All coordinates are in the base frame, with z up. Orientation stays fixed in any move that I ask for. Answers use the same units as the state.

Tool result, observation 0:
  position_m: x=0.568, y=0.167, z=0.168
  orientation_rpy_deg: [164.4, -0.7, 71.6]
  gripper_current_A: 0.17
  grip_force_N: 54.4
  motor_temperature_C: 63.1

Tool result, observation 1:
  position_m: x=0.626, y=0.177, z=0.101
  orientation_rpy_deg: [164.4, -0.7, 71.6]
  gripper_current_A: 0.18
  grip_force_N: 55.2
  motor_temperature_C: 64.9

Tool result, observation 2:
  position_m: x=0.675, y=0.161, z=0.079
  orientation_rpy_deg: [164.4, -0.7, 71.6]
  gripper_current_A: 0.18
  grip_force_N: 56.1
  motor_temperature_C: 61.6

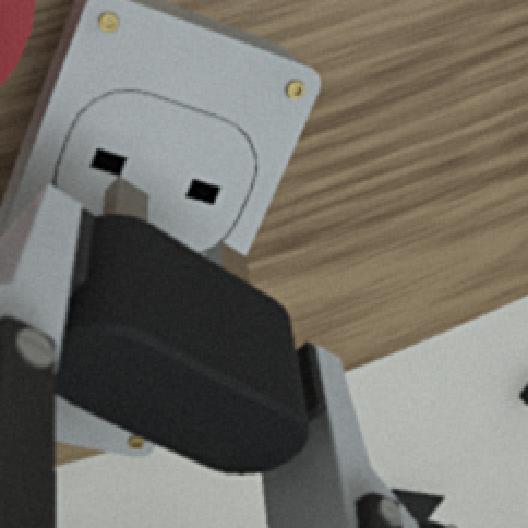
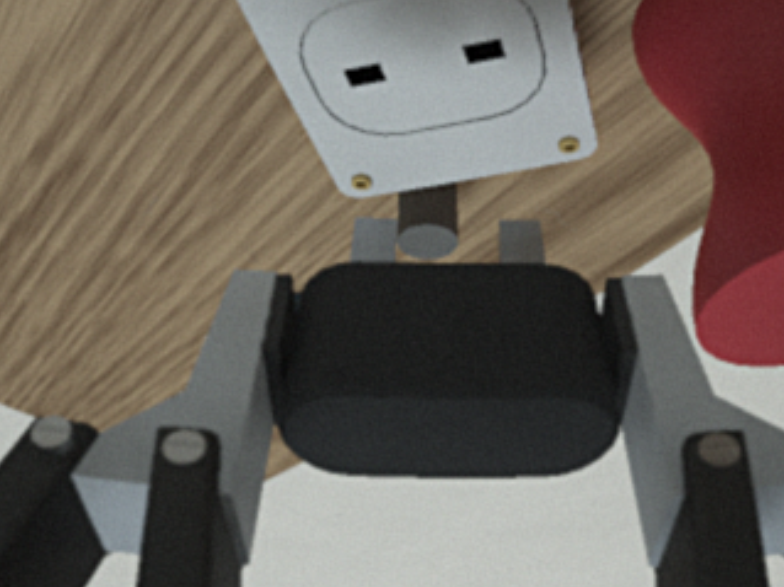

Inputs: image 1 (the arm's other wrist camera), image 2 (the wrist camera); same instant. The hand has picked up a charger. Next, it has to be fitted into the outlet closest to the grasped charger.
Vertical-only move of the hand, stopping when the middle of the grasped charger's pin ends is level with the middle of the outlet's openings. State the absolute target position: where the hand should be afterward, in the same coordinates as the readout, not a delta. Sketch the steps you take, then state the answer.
Now at x=0.675, y=0.161, z=0.079
Move by x=0.000, y=0.000, z=-0.034
x: 0.675 + 0.000 = 0.675
y: 0.161 + 0.000 = 0.161
z: 0.079 - 0.034 = 0.045
=> x=0.675, y=0.161, z=0.045
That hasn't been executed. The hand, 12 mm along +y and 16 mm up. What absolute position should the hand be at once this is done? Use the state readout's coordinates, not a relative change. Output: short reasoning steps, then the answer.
Now at x=0.675, y=0.161, z=0.079
Move by x=0.000, y=0.012, z=0.016
x: 0.675 + 0.000 = 0.675
y: 0.161 + 0.012 = 0.173
z: 0.079 + 0.016 = 0.095
=> x=0.675, y=0.173, z=0.095
